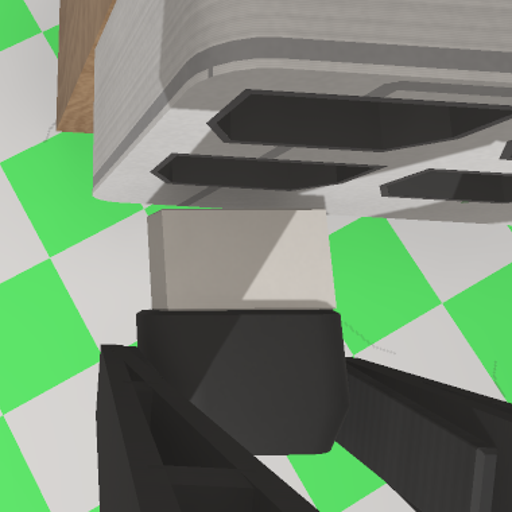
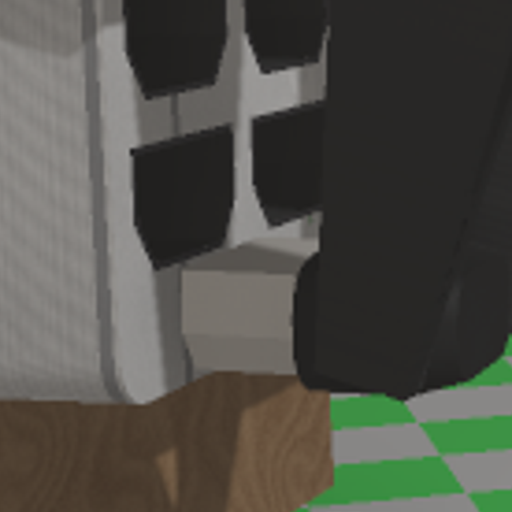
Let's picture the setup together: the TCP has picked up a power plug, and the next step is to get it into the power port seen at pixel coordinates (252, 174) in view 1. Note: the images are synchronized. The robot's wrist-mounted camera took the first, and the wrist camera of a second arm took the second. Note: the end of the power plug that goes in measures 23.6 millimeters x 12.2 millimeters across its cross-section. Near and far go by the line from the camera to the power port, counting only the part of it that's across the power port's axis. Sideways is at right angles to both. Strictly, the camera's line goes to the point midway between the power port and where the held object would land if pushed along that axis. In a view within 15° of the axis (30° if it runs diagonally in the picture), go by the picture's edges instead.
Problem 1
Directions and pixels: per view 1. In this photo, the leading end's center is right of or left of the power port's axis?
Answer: left
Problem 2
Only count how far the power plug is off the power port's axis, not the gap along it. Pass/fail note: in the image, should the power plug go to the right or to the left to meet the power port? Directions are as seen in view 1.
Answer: To the right
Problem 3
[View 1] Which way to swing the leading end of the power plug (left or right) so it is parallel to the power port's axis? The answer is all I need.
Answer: right
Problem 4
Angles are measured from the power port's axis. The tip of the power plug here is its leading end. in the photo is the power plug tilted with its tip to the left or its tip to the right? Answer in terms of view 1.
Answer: left
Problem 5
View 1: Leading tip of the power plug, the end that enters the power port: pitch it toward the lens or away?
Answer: Away
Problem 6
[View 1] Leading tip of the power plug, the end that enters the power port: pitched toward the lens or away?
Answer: Toward the lens
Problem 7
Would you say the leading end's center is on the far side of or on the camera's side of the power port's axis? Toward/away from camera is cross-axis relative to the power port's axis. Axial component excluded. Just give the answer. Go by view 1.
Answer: far side
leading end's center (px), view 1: [226, 214]
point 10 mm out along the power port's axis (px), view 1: [255, 250]
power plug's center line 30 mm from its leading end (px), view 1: [242, 422]
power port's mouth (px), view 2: [186, 196]
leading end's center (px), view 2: [220, 303]
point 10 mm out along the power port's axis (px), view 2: [262, 197]
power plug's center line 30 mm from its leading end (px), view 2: [460, 315]
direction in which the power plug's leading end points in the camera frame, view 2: [-0.95, 0.00, 0.31]
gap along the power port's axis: 3 mm
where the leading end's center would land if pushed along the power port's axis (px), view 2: [199, 302]
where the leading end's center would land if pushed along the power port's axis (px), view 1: [225, 196]
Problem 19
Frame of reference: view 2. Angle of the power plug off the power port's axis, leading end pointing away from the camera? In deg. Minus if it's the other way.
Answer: -4
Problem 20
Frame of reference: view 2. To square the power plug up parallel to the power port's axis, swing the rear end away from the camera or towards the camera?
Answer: towards
